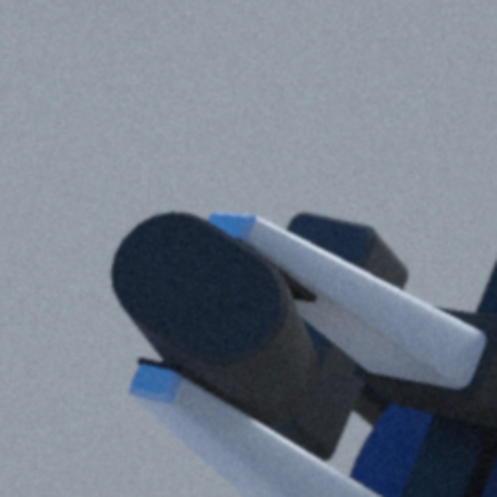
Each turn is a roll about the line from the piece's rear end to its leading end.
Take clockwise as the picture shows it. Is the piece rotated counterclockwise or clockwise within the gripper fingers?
Clockwise

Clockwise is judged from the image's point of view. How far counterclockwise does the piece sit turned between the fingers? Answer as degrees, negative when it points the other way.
-12

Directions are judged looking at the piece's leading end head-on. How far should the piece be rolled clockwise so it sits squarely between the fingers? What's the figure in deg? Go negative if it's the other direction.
-12

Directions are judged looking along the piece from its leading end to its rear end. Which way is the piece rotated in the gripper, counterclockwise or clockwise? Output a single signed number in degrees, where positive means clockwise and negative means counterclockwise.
12
